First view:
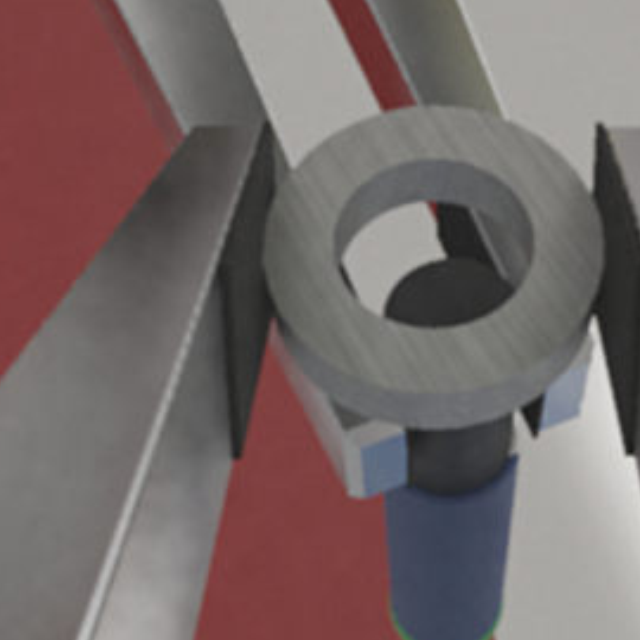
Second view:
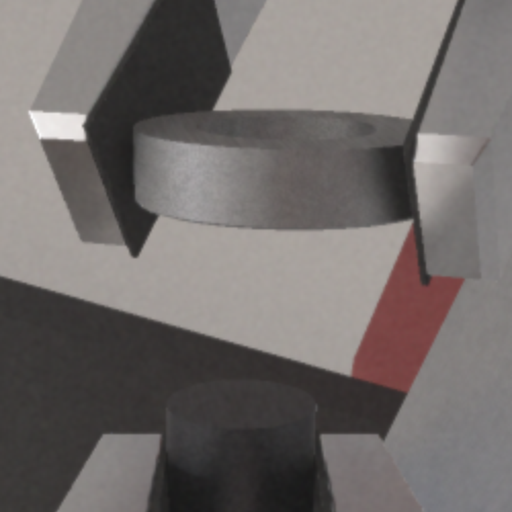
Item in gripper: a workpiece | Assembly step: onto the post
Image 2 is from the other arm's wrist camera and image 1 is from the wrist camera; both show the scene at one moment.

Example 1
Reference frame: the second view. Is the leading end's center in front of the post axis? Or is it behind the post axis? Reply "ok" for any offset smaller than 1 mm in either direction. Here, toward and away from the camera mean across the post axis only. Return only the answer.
behind
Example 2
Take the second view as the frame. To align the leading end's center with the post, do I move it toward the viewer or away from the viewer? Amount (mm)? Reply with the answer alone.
6.1 mm toward
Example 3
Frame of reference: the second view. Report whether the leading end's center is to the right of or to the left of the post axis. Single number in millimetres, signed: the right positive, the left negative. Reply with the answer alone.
4.6
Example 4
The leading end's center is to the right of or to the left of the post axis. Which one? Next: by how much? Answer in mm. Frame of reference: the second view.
4.6 mm right
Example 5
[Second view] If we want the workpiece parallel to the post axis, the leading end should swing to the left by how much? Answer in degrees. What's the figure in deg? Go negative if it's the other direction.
-0.3
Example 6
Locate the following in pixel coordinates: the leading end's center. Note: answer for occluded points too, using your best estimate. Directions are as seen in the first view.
(434, 281)
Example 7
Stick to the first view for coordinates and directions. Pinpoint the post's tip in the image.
(453, 318)
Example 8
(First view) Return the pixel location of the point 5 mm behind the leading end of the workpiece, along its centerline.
(434, 253)
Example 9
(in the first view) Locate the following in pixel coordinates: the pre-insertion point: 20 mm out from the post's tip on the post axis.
(455, 217)
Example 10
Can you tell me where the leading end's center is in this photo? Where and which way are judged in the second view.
(286, 199)
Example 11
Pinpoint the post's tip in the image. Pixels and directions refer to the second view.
(241, 402)
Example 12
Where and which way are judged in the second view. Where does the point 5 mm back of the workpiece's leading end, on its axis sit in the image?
(287, 150)
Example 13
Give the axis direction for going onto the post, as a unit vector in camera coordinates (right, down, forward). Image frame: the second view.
[-0.01, 0.93, 0.37]
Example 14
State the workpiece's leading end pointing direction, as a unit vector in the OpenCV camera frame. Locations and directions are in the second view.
[-0.01, 0.93, 0.37]
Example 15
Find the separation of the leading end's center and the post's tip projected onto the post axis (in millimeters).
20.0
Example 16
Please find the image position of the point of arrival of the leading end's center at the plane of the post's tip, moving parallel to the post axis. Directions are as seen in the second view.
(284, 384)
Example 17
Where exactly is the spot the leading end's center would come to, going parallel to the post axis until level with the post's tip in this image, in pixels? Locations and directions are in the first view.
(434, 378)
